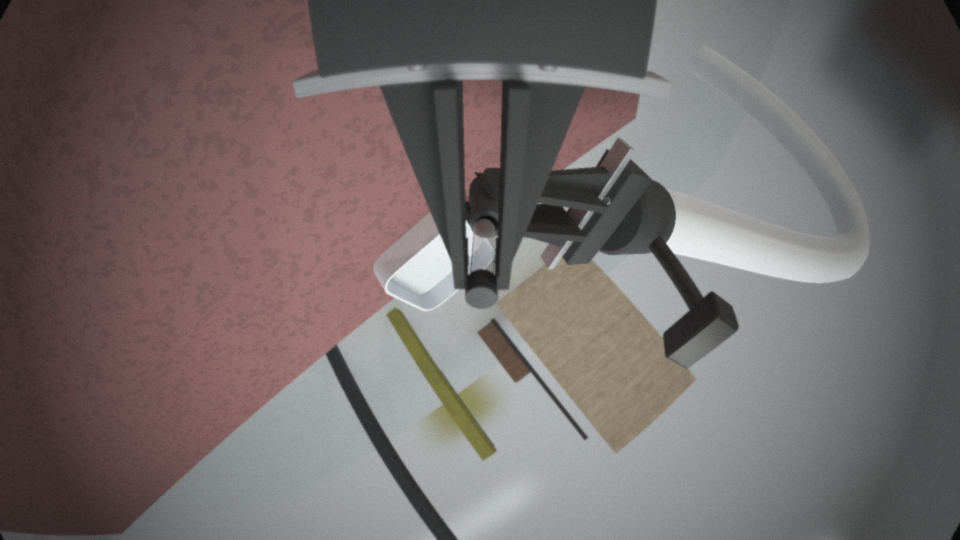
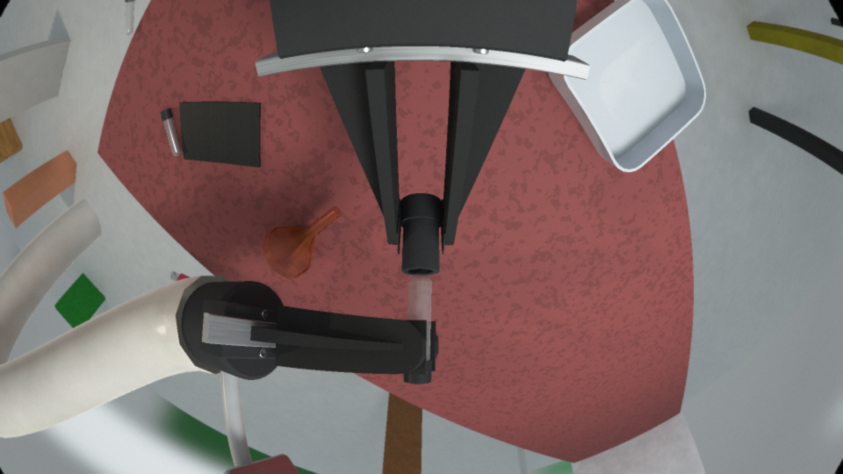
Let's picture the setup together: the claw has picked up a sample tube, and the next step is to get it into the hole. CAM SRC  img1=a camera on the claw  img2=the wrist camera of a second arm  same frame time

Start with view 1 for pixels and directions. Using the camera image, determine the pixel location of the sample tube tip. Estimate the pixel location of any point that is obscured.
[484, 224]

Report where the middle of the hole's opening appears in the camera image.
[487, 224]

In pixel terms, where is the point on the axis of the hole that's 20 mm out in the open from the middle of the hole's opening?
[487, 250]

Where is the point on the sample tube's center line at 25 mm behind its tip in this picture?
[482, 256]

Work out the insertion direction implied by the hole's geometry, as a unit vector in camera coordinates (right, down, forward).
[0.01, -0.71, 0.70]

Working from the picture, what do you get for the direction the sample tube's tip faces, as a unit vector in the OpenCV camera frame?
[0.04, -0.69, 0.72]

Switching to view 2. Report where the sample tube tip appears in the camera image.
[420, 272]

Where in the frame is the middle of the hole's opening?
[420, 271]

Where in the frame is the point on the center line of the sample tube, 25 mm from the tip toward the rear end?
[419, 326]

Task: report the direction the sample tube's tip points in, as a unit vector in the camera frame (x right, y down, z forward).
[0.03, -0.96, 0.27]

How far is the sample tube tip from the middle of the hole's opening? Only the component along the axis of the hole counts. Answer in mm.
0.2 mm

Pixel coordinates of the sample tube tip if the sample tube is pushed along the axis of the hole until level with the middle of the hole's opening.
[420, 272]

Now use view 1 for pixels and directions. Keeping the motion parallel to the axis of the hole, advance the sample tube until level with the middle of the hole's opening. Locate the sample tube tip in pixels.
[484, 223]

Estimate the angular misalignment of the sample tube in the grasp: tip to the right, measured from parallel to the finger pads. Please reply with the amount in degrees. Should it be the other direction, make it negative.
1.5

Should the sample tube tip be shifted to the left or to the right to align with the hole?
right

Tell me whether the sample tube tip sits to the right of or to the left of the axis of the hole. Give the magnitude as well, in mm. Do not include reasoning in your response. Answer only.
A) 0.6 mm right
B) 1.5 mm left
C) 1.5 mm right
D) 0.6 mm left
B

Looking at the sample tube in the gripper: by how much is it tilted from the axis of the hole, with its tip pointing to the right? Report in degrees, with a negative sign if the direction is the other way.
1.5

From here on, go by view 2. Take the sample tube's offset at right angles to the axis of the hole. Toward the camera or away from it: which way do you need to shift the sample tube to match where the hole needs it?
Toward

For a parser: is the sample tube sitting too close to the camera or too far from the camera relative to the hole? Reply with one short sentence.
It is too far from the camera.
